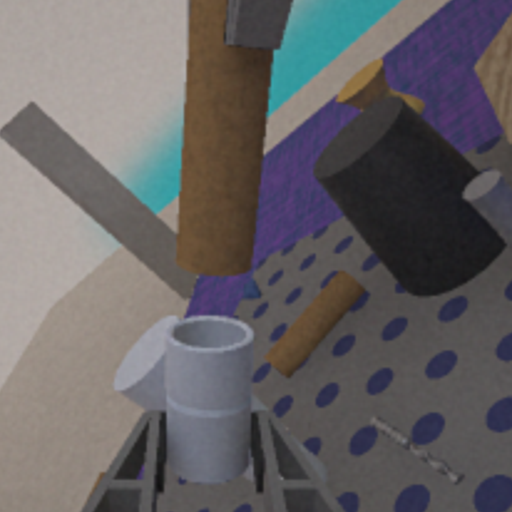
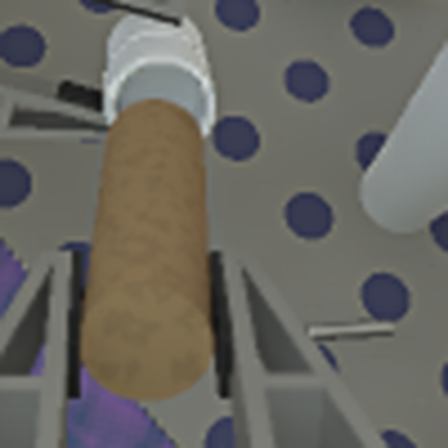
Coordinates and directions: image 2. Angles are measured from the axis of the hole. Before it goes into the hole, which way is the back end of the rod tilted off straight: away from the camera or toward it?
The back end is tilted 3° away from the camera.
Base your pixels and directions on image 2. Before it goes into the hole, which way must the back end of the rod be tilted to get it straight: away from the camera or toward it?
The back end must be tilted 3° toward the camera.
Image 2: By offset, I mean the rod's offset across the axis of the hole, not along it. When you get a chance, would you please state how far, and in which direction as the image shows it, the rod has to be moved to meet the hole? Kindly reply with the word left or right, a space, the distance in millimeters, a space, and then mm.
right 2 mm
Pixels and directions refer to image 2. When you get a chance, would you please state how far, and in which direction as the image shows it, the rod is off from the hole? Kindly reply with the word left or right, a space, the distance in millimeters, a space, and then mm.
left 2 mm
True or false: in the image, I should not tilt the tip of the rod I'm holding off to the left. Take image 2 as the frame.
False
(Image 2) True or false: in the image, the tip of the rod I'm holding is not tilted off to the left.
True
